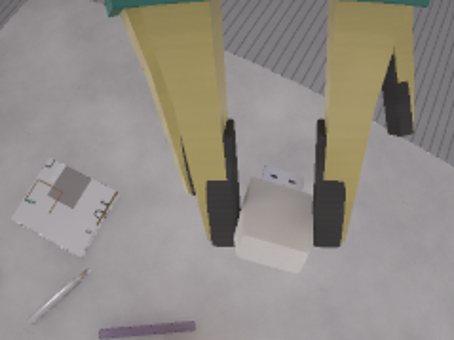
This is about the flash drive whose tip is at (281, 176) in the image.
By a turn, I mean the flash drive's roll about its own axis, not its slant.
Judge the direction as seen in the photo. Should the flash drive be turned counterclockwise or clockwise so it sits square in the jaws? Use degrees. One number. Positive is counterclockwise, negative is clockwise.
17
